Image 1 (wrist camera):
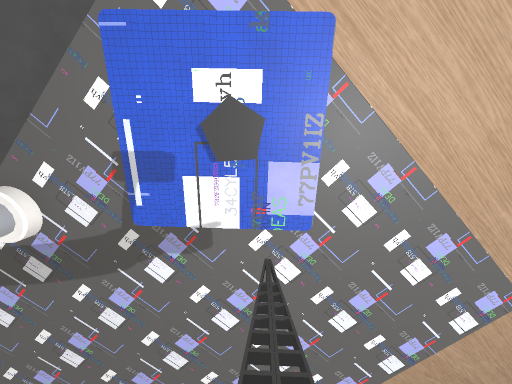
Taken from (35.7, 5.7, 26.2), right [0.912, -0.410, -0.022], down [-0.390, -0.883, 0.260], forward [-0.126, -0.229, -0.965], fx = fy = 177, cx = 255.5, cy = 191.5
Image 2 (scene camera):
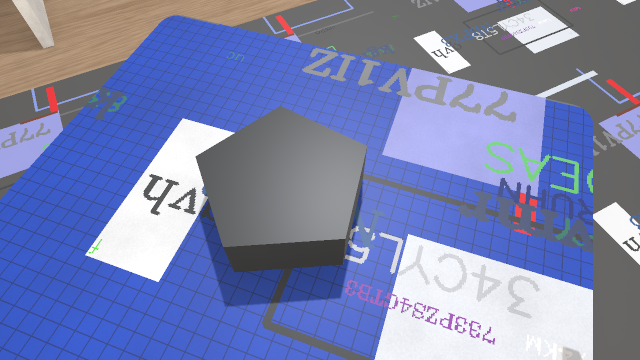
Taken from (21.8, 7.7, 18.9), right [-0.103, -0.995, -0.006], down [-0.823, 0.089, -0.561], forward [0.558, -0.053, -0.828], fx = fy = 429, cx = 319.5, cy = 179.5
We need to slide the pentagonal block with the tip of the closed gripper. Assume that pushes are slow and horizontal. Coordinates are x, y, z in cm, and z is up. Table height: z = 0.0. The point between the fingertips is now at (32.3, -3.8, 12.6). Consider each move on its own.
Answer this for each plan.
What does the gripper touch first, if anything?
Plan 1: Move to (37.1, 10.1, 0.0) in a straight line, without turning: The pentagonal block
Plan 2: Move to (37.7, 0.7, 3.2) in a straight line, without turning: Nothing
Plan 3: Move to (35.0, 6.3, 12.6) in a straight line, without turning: Nothing
